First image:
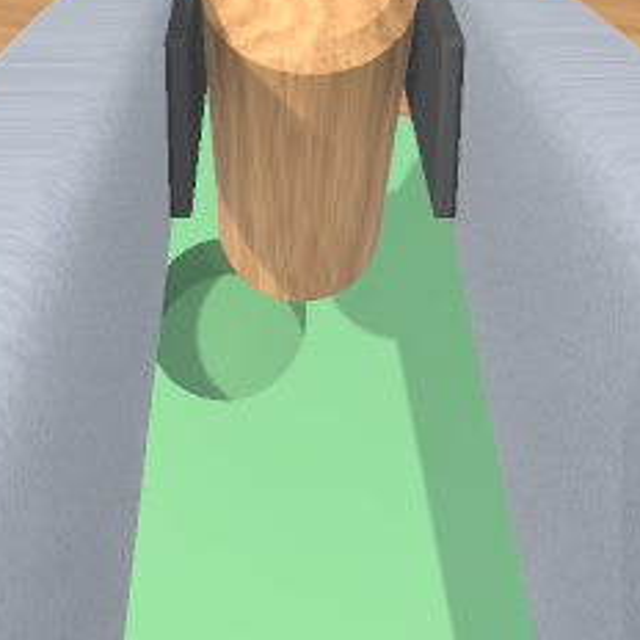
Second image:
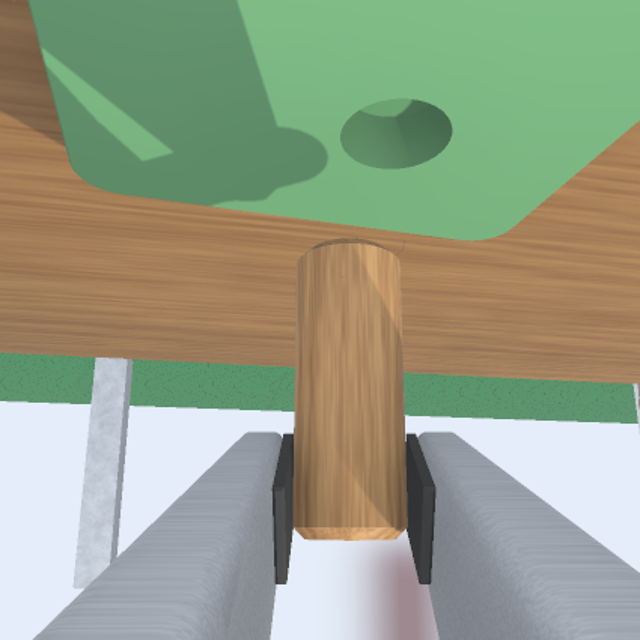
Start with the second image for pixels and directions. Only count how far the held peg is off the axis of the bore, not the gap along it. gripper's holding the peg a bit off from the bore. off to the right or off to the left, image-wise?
to the left
